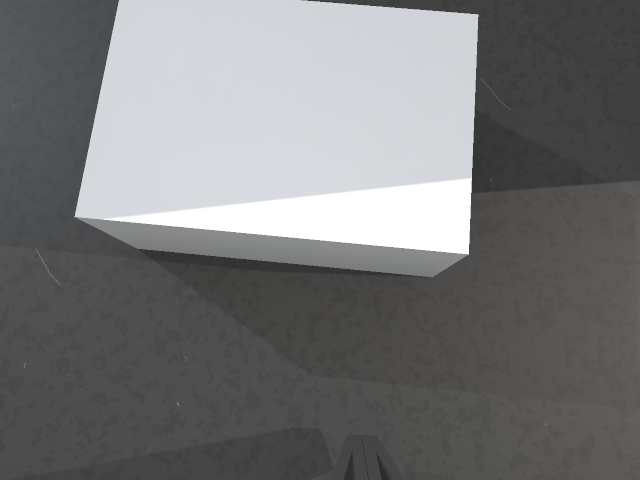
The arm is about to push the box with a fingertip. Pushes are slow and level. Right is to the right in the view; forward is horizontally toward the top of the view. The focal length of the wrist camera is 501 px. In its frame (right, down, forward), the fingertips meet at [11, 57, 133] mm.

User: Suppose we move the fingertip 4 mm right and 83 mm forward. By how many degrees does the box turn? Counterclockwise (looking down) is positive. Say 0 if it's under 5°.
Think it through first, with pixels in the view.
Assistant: The push goes from [360, 455] to [370, 160].
In the view, it goes mostly up.
The center of mass is at [290, 143]. Projected to the push's height, it's at [292, 156].
The push's line passes right of the center of mass.
Pushing up, right of the center of mass, turns it counterclockwise.
Answer: 30
